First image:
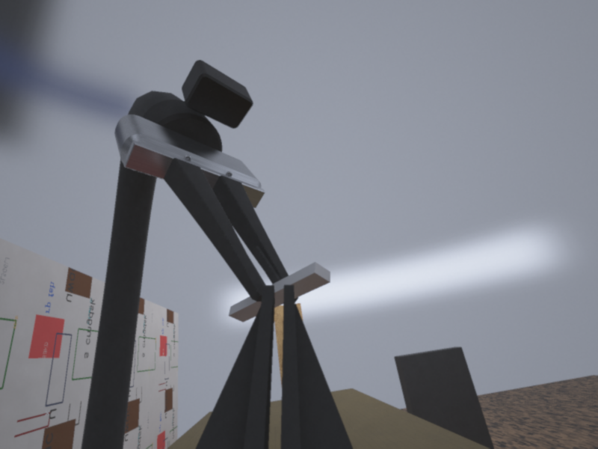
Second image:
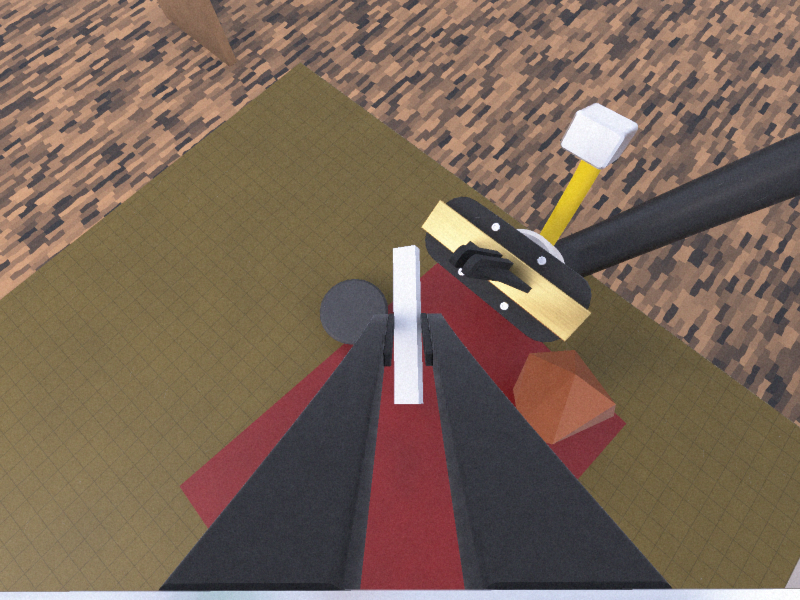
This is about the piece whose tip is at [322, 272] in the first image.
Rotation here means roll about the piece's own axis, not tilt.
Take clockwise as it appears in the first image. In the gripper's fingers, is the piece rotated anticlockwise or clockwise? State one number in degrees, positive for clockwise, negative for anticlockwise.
21

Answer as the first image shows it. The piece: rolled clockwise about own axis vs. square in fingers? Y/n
yes
